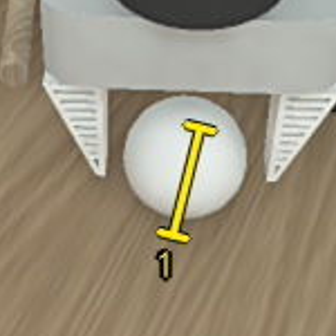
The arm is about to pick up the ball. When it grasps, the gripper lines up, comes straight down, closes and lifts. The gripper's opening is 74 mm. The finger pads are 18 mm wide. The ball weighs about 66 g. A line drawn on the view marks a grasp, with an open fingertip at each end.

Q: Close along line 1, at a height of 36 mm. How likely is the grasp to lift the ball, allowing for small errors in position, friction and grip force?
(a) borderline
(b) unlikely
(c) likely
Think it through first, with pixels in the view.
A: Open fingertips: (173, 235) and (200, 128)
Way in: a finger hits the ball at (193, 97).
Answer: b
